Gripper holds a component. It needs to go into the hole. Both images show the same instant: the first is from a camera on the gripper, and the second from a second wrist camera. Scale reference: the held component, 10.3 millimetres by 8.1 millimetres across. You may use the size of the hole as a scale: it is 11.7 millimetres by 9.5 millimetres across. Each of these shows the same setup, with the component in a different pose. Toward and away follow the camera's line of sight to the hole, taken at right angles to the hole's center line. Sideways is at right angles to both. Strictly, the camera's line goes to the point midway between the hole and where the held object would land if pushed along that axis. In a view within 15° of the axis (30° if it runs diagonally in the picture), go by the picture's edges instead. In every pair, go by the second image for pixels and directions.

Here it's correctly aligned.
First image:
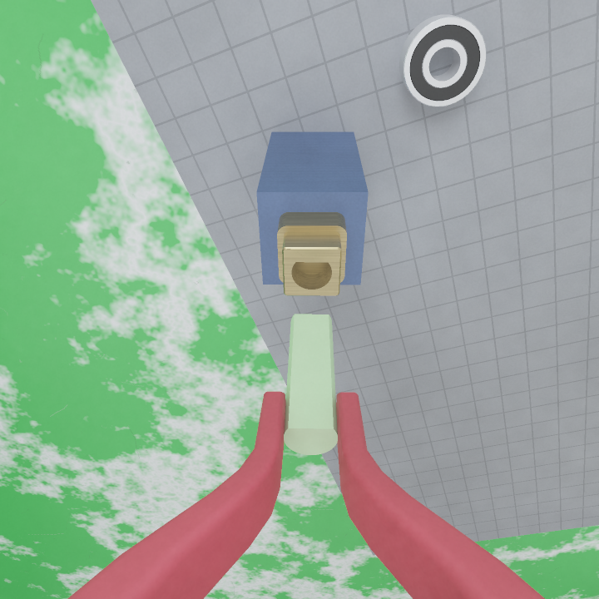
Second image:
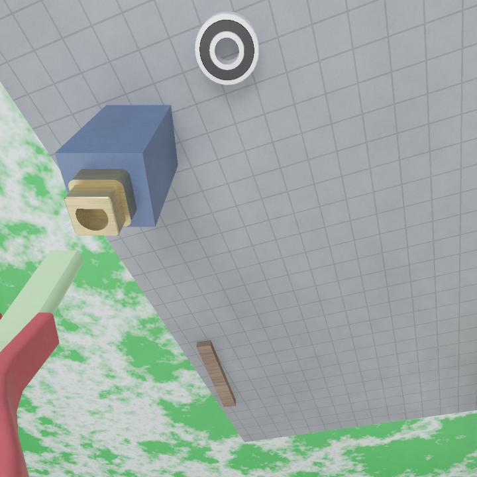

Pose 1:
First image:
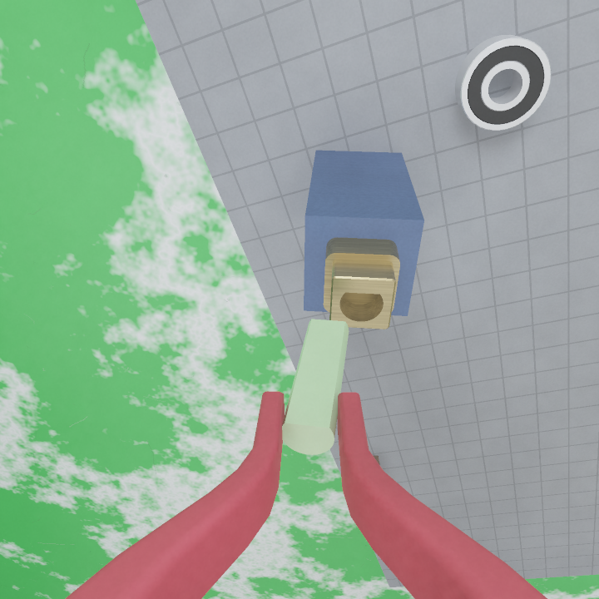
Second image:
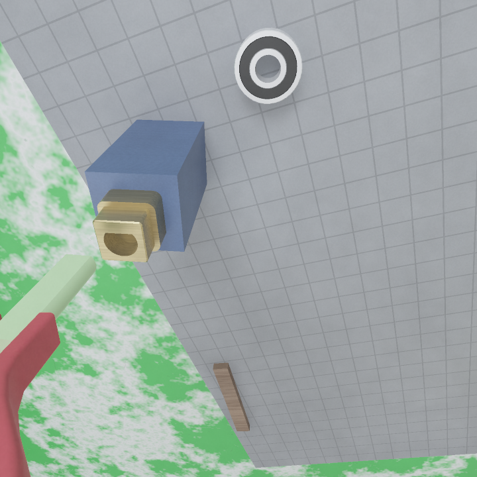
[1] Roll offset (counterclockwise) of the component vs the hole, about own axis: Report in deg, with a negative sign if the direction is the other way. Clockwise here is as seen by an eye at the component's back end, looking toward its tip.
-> 2.4
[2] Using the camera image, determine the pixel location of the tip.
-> (80, 262)
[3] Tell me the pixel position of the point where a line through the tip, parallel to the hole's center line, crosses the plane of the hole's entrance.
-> (95, 240)
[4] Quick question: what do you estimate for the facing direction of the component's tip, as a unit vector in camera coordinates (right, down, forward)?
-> [0.17, -0.53, 0.83]

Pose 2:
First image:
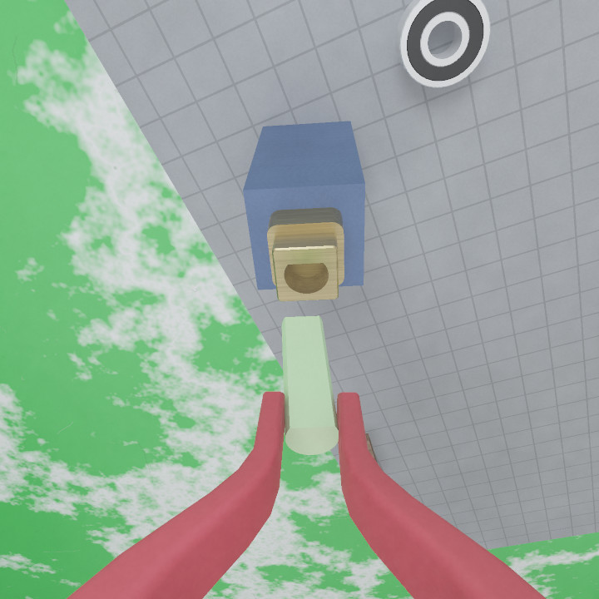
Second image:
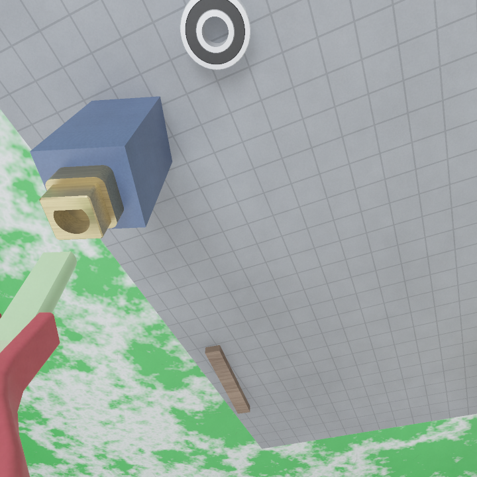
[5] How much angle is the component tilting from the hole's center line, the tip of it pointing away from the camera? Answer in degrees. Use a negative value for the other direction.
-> 4.0
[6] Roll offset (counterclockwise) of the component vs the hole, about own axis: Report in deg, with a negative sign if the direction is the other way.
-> -3.3
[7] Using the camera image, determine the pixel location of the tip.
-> (59, 259)
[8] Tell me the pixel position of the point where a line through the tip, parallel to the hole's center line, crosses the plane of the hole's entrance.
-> (74, 236)
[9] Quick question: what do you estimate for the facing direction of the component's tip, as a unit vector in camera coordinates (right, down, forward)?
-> [-0.05, -0.57, 0.82]
